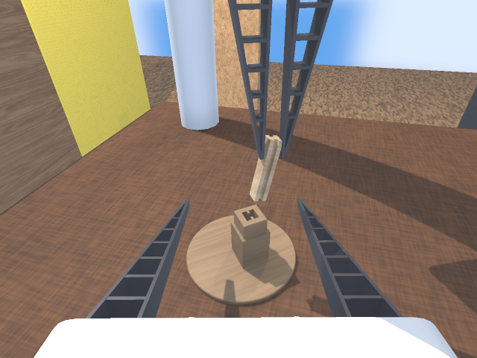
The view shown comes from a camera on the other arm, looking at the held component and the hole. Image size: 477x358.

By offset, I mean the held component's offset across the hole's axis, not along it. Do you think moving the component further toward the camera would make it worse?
Yes
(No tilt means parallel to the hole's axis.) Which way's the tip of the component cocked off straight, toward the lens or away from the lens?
Toward
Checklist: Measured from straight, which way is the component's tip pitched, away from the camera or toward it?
The tip is pitched 6° toward the camera.
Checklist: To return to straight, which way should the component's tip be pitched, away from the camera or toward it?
The tip should be pitched 6° away from the camera.
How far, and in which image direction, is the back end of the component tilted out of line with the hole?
12° to the right
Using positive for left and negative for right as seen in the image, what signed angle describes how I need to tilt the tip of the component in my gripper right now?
-12°
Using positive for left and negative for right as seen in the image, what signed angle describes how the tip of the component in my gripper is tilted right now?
12°
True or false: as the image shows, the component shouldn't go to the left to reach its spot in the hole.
False
